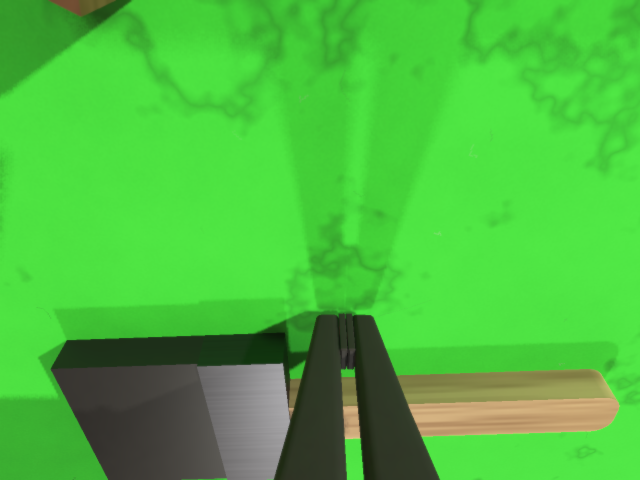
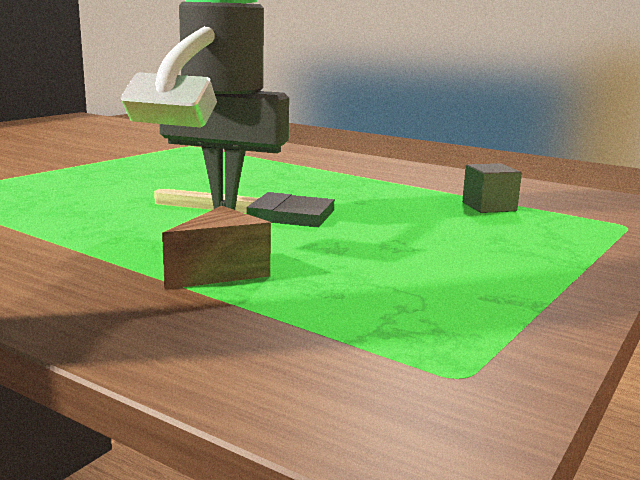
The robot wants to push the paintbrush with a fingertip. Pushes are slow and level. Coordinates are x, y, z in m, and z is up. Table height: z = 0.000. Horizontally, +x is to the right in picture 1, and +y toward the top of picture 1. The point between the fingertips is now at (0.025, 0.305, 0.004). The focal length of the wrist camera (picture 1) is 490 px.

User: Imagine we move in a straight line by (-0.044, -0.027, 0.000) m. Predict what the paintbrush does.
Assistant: It slides, and turns counterclockwise by about 20° (seen from above).
